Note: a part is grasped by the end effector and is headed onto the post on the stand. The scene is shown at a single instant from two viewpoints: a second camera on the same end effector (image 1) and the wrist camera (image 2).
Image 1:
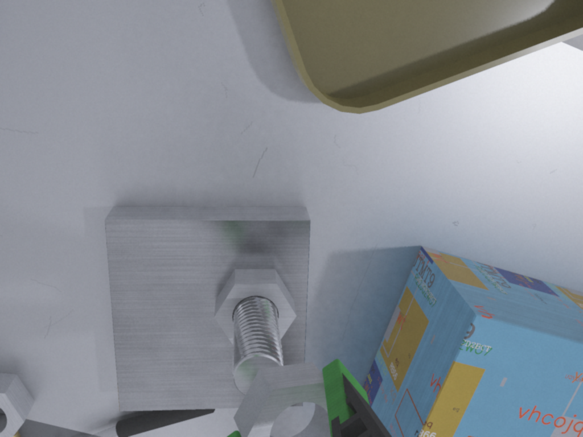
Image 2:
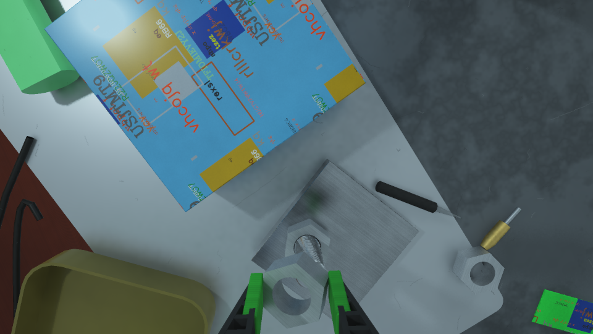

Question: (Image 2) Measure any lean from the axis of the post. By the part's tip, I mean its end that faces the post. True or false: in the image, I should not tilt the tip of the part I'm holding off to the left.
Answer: False

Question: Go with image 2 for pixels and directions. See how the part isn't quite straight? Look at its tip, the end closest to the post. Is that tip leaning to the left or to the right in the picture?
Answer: Right

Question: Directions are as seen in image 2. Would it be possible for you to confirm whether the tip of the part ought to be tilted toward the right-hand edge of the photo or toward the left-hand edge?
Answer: It ought to be tilted toward the left-hand edge.

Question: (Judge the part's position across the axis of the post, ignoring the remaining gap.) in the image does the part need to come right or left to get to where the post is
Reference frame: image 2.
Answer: right

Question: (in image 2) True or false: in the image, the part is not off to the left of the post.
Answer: False

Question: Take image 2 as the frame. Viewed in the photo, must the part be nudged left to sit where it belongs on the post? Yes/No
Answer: No

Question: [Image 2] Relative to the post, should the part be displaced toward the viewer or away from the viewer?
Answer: Away from the viewer
